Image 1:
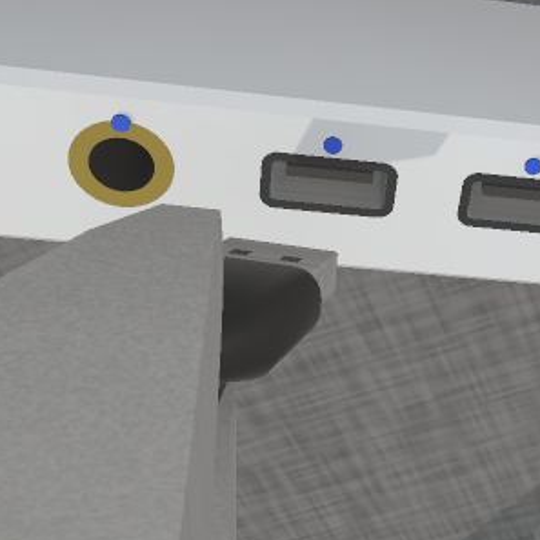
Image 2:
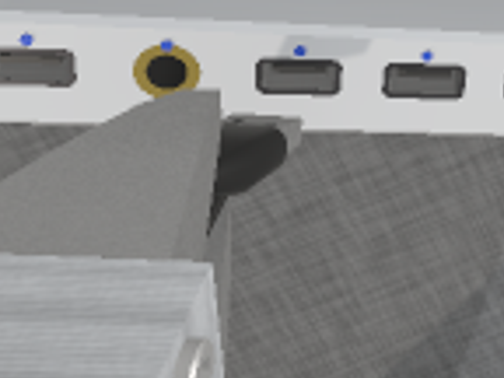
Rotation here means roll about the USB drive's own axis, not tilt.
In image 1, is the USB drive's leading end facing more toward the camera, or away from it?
away
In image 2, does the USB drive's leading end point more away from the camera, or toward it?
away
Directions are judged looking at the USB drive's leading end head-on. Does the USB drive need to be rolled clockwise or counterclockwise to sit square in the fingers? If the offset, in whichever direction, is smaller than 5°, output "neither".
neither
